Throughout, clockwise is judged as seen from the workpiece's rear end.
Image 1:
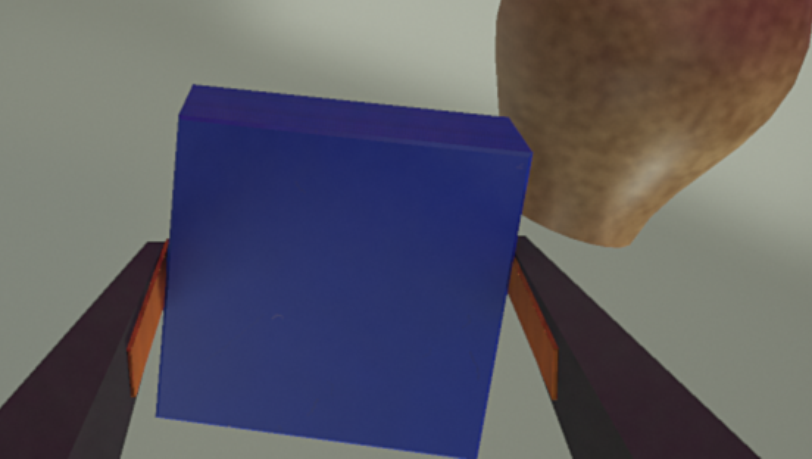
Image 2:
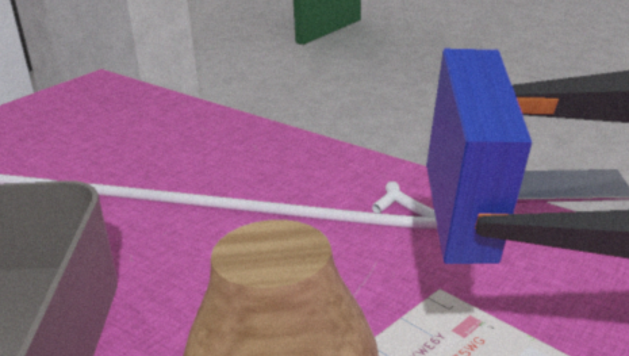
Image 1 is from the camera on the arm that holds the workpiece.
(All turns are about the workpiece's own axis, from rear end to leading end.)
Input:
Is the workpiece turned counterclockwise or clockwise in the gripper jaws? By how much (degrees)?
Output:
clockwise, 8°
